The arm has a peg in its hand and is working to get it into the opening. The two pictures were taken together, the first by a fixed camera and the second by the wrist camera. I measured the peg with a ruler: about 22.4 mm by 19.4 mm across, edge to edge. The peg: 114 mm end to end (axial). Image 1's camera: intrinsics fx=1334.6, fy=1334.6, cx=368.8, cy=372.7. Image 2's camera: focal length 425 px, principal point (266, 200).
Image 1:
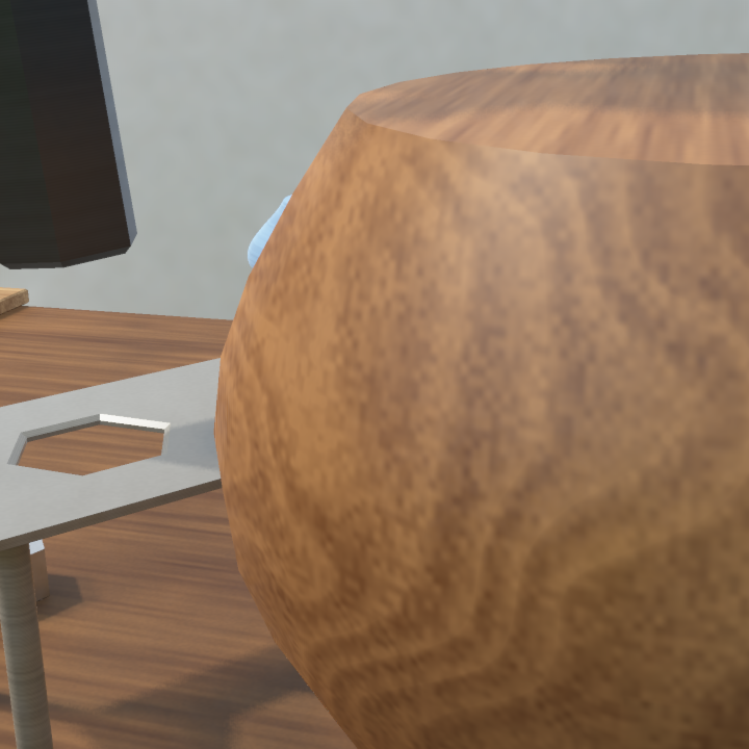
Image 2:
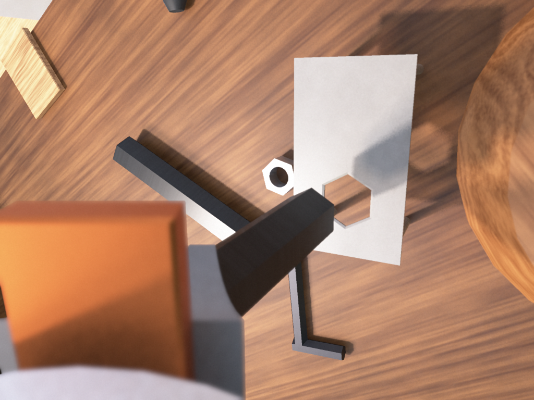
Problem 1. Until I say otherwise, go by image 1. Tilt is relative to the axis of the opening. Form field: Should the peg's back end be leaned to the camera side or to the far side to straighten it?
The back end should be leaned 2.8° to the camera side.
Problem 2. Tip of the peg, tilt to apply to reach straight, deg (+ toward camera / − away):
-2.8°
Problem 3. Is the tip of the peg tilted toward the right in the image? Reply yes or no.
yes
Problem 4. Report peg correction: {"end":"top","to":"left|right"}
{"end":"top","to":"right"}
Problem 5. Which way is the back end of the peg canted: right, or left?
It's canted left.
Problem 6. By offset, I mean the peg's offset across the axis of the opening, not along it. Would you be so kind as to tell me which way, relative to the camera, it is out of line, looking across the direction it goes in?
Away from the camera
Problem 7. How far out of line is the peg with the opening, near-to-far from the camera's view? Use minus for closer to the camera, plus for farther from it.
+6 mm
